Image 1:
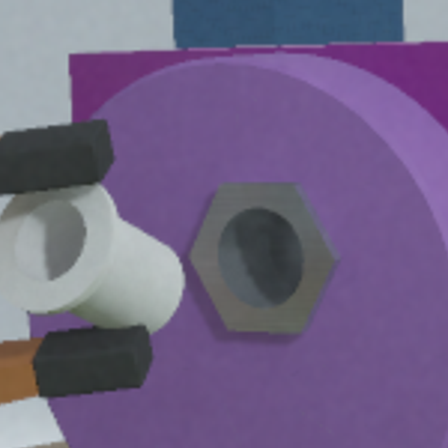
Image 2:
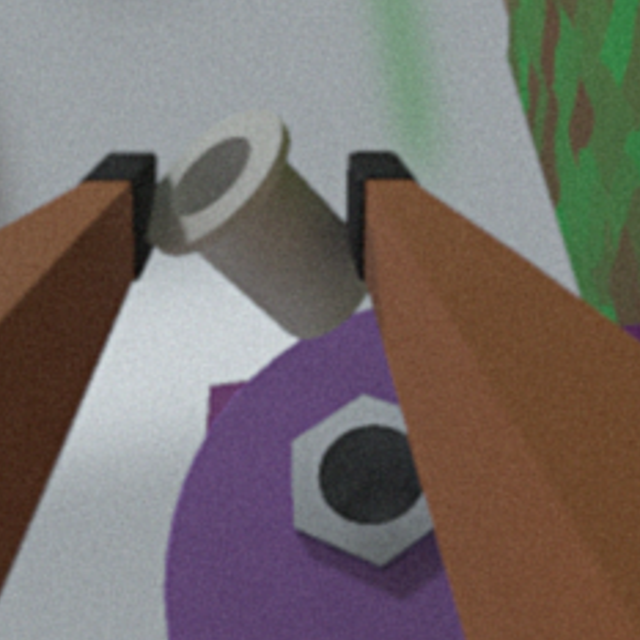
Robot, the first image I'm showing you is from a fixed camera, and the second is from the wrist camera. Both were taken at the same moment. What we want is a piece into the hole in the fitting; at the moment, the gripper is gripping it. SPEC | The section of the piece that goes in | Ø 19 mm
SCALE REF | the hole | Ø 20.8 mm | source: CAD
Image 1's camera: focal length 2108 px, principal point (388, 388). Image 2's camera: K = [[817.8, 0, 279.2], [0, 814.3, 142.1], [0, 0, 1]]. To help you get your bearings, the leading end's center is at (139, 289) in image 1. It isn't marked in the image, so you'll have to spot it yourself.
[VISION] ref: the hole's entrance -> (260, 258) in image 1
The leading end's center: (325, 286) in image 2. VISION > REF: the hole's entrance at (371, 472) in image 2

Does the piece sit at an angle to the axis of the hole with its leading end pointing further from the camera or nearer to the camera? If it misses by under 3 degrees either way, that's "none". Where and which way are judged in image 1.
Further

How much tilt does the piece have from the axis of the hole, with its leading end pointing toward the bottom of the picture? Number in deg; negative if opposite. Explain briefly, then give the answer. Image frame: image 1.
Leading end at (139, 289)
20 mm back along its center line: (77, 256)
If it were straight, that would be at (73, 304)
The difference has a component of 46.6 px toward the top of the picture
At about 5.69 px/mm, that's 46.6 / 5.69 = 8.2 mm
Its back end leans asin(8.2 / 20) = 24° that way, so its leading end points toward the bottom of the picture
Answer: 24

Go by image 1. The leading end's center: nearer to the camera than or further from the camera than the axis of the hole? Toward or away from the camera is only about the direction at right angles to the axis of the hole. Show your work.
Image 1: leading end at (139, 289), hole at (260, 258)
Image 2: leading end at (325, 286), hole at (371, 472)
Let g be the gap along the axis, d the offset away from image 1's camera, and s the offset downward in image 1
s ≈ 0.6 mm
In image 1 it looks 23.0 mm out along the axis: 0.54 g + 0.84 d = 23.0
In image 2 it looks 28.2 mm out along the axis: 0.53 g - 0.85 d + 0.06 s = 28.2
Solving: g = 47.8 mm, d = -3.3 mm
Answer: Nearer

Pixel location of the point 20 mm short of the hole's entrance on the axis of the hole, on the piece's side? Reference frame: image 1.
(206, 270)

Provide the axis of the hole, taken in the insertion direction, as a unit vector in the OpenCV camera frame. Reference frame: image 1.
[0.48, -0.17, 0.86]

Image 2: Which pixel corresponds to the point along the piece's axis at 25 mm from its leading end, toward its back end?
(225, 190)

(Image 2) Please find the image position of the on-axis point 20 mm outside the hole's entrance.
(355, 409)

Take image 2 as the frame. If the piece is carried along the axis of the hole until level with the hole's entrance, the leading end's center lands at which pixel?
(369, 455)

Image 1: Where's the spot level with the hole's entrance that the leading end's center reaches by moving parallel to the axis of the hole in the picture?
(274, 258)

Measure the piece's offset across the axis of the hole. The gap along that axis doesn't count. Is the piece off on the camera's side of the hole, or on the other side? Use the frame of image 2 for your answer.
the other side
